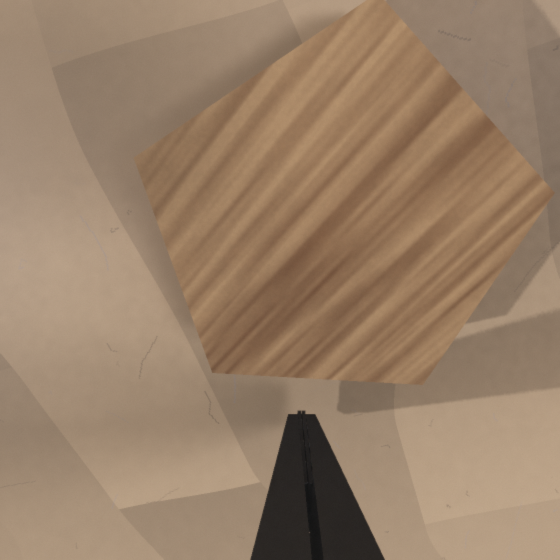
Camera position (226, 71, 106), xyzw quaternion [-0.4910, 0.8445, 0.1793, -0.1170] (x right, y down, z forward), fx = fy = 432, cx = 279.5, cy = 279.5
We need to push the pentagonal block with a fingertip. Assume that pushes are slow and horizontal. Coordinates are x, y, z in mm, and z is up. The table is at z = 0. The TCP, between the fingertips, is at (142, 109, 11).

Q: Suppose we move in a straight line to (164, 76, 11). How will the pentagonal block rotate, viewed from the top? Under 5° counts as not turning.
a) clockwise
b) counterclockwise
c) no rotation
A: b

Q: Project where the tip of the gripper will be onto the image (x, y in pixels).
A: (371, 325)
